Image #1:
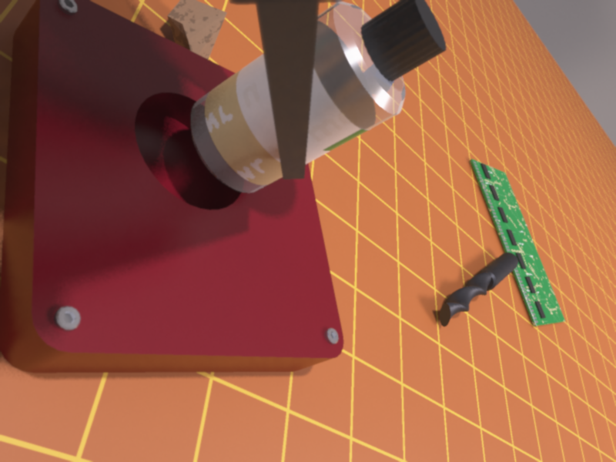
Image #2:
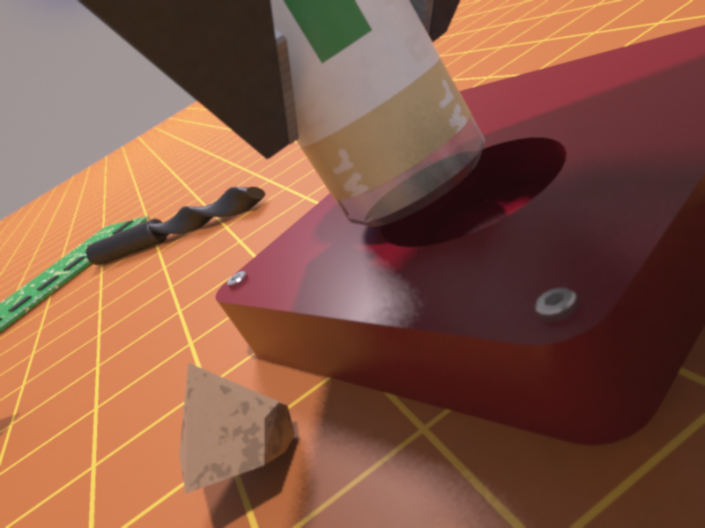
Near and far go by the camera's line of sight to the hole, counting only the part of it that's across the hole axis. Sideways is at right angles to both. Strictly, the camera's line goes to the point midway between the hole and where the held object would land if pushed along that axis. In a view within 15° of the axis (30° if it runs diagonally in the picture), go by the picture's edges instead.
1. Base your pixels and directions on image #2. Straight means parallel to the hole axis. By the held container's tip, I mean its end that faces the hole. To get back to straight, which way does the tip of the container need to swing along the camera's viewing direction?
Away from the camera
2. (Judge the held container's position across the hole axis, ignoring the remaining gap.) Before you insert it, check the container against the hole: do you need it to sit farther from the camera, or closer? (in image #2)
Closer
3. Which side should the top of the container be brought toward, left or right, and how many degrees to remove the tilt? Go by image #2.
Right, 4°
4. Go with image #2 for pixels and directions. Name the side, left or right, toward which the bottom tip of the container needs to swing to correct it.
left
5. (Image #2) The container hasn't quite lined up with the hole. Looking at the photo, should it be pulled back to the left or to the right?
It should be pulled back to the right.
